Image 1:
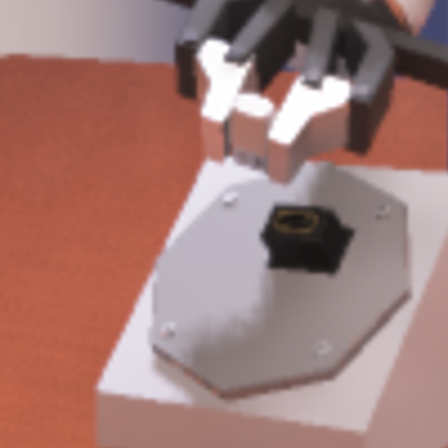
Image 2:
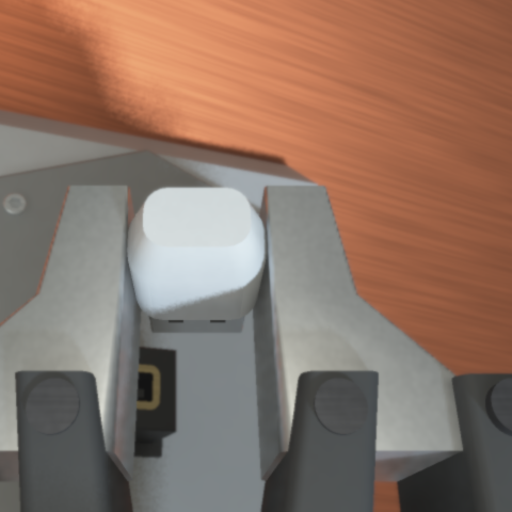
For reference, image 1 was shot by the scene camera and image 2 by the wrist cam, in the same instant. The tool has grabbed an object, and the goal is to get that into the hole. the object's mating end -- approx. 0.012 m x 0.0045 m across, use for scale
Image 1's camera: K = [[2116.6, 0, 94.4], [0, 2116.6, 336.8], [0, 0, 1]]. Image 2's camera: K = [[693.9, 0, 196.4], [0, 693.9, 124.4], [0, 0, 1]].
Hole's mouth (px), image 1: (295, 221)
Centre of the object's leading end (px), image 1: (253, 163)
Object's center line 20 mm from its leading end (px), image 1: (252, 126)
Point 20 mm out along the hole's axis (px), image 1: (273, 182)
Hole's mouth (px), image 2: (118, 384)
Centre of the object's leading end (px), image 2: (196, 316)
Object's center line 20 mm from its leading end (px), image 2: (196, 259)
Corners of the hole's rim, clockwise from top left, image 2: (83, 367), (153, 372), (152, 402), (81, 397)
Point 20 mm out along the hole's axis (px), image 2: (157, 353)
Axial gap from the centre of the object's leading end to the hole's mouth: 31.6 mm
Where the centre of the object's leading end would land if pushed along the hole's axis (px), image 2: (127, 373)
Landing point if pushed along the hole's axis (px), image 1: (289, 226)
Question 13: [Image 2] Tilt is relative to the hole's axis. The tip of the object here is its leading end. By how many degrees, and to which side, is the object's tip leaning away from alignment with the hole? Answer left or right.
22.0 degrees, right
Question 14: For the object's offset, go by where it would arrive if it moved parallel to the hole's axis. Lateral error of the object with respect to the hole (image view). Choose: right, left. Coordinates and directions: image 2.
Right
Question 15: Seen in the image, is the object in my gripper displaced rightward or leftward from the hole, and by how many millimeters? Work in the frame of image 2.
Rightward, 1.4 mm
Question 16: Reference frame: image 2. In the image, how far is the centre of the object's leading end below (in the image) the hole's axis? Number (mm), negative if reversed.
-2.0
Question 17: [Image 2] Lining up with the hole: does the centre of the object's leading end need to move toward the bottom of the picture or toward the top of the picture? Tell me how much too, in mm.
2.0 mm down
